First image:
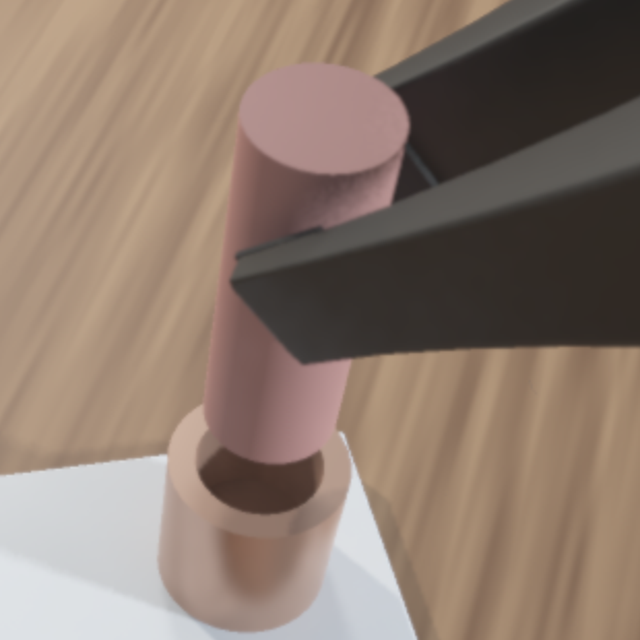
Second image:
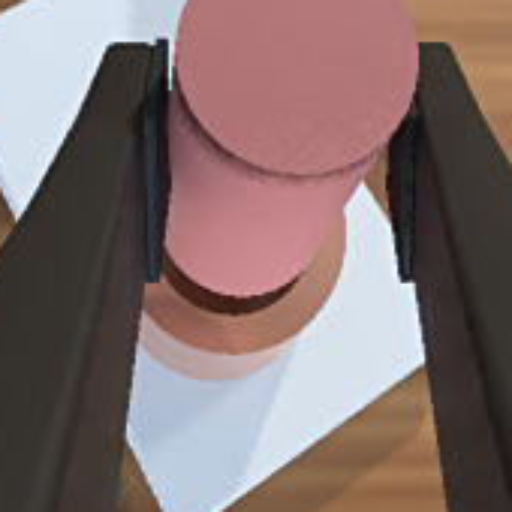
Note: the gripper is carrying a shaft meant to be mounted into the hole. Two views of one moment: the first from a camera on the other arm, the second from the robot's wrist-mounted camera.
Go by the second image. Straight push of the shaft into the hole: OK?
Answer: Yes. It's lined up and straight, so push it straight in.
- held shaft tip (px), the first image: (269,410)
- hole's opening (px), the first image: (259,462)
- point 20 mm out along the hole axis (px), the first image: (275,379)
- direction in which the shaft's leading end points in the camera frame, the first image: [-0.02, 0.57, 0.82]
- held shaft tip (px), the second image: (242,204)
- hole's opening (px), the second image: (232,227)
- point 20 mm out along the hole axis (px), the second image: (247,189)
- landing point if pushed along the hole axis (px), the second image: (233,227)
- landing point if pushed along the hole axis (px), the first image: (259,461)
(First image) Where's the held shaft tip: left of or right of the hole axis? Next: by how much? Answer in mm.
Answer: 0.0 mm
